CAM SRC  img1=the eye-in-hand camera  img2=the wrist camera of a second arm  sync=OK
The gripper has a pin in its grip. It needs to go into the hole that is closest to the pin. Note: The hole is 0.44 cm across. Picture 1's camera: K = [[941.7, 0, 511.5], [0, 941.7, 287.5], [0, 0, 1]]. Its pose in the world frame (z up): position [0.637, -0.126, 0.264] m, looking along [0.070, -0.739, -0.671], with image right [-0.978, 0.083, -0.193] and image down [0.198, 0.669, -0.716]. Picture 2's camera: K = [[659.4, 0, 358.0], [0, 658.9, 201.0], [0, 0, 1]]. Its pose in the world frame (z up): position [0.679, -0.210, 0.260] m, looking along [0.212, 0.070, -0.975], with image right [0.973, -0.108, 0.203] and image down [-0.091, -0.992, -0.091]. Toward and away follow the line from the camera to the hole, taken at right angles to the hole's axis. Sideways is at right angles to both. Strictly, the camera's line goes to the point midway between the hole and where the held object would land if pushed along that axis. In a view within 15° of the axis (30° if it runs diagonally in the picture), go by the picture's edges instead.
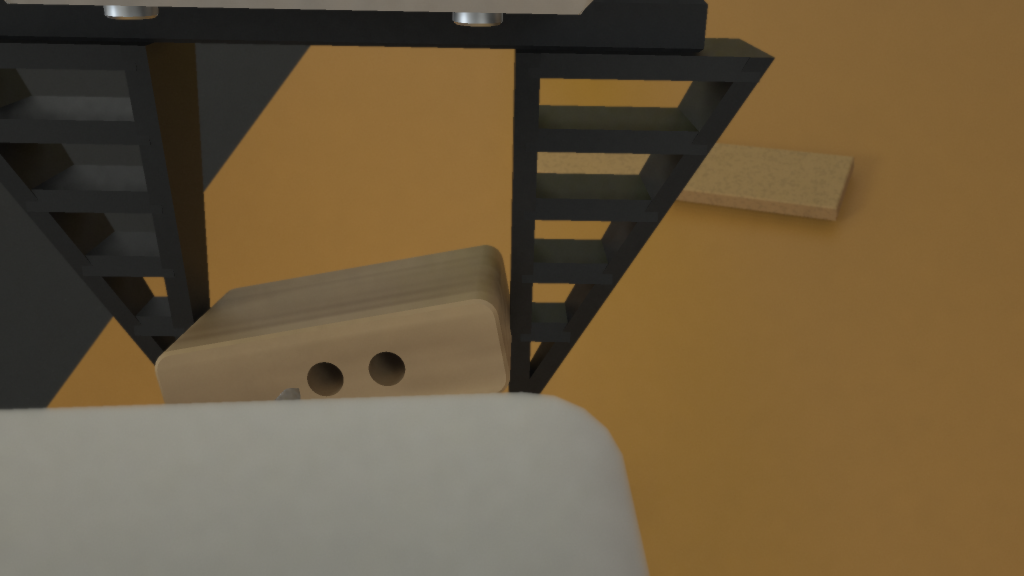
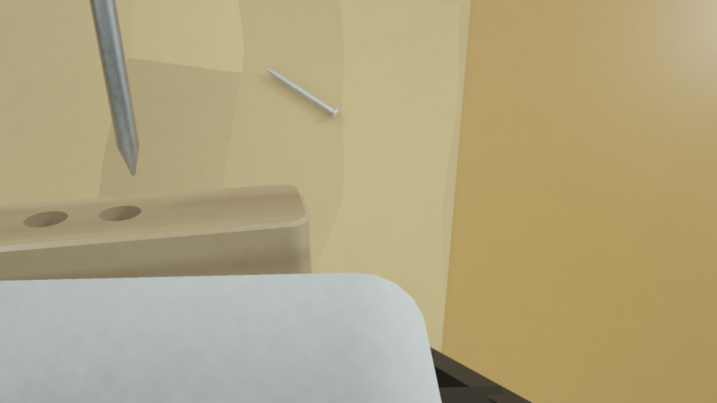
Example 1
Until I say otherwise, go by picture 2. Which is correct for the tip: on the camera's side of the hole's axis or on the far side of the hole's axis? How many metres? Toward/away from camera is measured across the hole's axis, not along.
camera's side, 0.0013 m
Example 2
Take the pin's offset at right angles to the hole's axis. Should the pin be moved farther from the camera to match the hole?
Yes
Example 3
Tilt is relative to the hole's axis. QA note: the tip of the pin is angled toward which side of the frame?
Right
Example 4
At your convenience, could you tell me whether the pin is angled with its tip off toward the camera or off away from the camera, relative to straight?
Away
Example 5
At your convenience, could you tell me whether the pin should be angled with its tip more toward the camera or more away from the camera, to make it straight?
Toward
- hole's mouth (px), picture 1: (325, 379)
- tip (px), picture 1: (297, 389)
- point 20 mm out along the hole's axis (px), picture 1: (284, 454)
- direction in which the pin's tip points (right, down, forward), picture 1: [0.01, -0.17, 0.98]
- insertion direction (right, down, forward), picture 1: [0.01, -0.28, 0.96]
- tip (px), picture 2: (133, 175)
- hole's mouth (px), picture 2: (120, 213)
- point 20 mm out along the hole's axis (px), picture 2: (91, 22)
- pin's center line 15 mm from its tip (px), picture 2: (108, 31)
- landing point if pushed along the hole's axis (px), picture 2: (139, 215)
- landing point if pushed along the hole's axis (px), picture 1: (306, 374)
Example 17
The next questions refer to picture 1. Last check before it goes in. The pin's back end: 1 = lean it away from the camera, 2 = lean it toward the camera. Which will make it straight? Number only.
1
